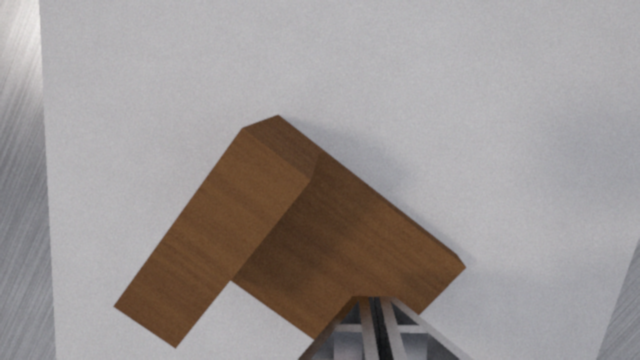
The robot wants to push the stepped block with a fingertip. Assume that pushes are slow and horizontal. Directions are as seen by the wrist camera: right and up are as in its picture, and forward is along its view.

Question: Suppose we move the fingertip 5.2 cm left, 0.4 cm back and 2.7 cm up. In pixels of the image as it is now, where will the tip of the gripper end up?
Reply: (192, 224)

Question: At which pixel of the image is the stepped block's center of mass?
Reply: (285, 237)

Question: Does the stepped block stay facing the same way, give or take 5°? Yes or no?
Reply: Yes

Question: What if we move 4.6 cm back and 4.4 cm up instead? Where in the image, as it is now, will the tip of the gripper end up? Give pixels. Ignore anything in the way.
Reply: (412, 152)

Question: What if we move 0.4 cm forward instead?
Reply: (371, 308)
